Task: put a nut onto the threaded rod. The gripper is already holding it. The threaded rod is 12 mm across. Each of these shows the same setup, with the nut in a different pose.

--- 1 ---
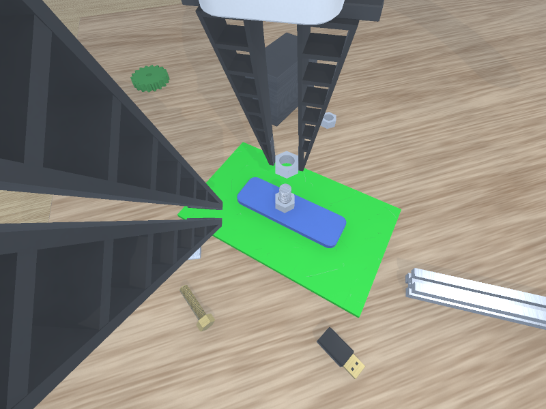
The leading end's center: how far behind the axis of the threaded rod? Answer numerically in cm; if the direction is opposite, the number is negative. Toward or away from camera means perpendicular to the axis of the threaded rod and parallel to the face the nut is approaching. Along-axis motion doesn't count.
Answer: -0.01
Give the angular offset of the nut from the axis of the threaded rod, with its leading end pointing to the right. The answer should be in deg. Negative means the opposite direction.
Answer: 0
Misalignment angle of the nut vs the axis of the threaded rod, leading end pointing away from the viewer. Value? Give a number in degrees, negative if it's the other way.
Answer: 0
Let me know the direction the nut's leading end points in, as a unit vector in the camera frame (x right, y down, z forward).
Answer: [0.01, 0.55, 0.84]

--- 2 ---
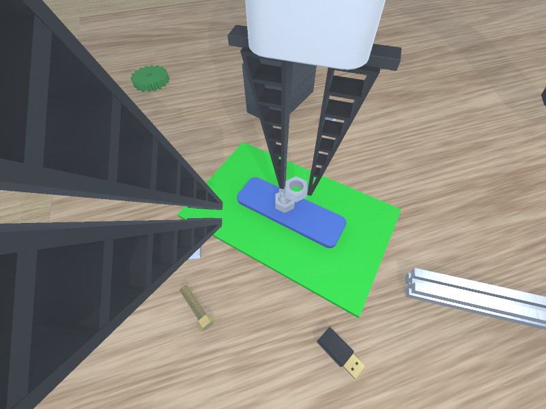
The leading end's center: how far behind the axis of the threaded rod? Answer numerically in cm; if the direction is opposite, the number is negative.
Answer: -0.63
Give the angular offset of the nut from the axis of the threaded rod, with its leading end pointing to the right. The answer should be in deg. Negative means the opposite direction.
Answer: 0
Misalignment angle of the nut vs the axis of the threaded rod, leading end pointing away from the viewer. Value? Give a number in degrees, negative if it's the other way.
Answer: 0
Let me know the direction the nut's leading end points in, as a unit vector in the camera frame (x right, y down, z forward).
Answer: [0.01, 0.55, 0.84]

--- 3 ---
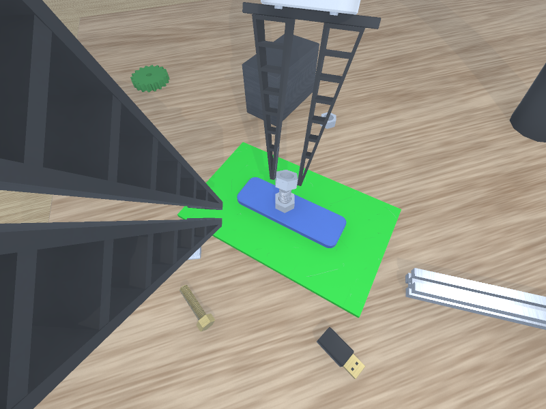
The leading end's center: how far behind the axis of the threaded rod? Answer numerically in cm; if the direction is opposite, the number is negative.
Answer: -0.02
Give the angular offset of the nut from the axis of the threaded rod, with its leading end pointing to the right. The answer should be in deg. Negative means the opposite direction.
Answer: -4
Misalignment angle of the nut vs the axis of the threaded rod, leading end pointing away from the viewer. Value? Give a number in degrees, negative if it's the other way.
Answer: -21
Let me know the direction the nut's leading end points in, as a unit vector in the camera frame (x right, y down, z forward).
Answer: [-0.09, 0.81, 0.58]

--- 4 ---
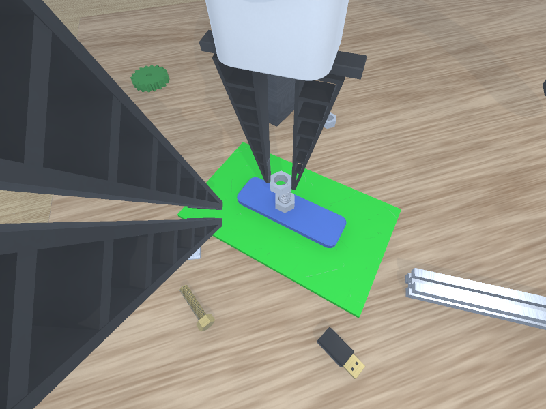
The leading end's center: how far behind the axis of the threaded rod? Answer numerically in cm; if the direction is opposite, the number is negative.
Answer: 0.18
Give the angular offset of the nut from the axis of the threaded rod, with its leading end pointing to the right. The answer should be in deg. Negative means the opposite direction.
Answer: 0
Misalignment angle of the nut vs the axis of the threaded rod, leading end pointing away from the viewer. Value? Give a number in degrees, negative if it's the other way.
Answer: 0
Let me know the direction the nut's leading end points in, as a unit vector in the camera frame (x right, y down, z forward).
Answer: [0.01, 0.55, 0.84]

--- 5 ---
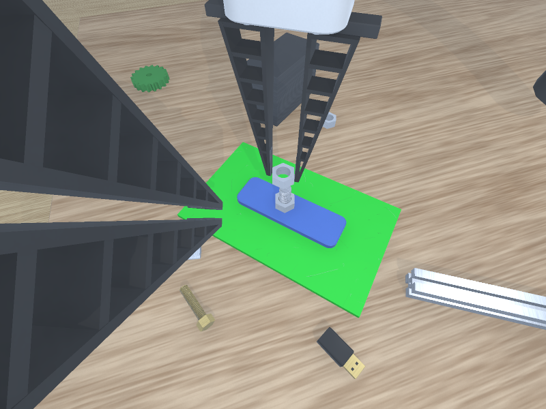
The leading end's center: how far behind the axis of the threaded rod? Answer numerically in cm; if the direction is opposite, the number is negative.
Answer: -0.06
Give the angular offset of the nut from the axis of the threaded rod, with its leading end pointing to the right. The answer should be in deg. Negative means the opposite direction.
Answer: 0
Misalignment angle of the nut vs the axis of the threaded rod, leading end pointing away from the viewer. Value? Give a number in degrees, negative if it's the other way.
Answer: 0
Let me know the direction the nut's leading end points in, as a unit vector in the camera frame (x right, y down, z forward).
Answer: [0.01, 0.55, 0.84]

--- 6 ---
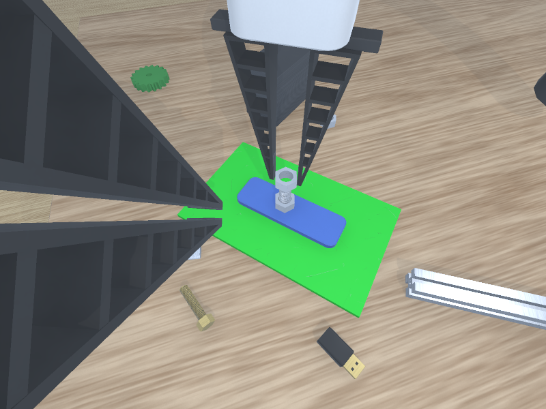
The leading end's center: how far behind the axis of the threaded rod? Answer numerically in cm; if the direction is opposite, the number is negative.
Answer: 0.00
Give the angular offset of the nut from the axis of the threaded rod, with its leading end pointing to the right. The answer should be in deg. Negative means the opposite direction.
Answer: 0
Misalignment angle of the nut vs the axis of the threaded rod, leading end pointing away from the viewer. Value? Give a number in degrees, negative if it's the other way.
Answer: 0
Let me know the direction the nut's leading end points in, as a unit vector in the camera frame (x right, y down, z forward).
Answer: [0.01, 0.55, 0.84]

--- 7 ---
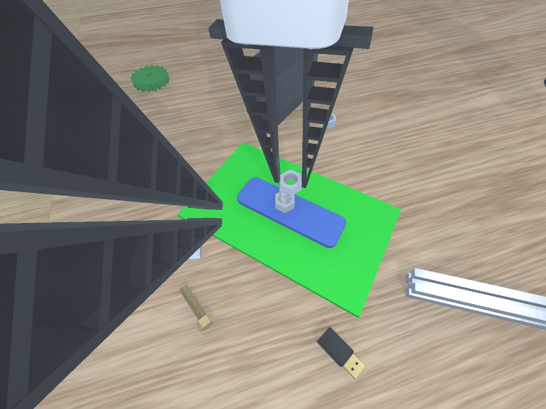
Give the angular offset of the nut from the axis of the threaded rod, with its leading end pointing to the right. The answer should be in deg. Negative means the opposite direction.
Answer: 3
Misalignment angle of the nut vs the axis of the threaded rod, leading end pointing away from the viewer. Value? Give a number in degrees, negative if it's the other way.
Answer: 2
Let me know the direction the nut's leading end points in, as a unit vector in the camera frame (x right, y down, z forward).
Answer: [0.07, 0.51, 0.85]

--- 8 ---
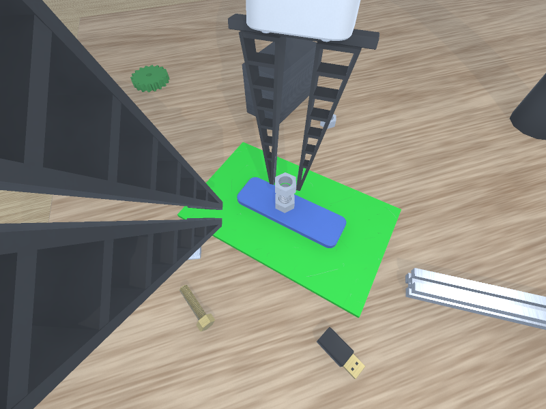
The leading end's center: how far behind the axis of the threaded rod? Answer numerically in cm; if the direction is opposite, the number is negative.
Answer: -0.01
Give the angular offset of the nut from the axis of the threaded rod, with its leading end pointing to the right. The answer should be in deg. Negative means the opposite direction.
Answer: 0
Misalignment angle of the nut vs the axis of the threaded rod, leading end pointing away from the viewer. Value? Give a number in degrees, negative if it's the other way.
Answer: 0
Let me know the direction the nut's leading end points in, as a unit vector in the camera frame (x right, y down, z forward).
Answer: [0.01, 0.55, 0.83]
